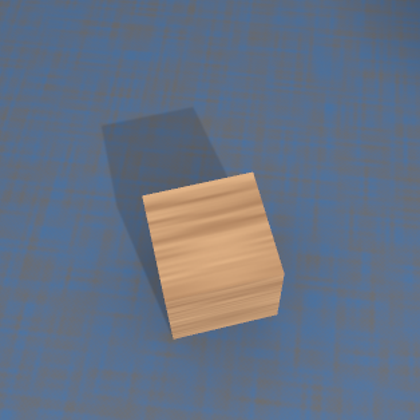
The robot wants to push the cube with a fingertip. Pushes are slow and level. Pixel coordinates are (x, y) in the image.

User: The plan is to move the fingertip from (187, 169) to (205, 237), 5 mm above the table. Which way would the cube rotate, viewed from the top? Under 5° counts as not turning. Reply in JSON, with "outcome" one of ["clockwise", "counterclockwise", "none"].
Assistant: {"outcome": "none"}
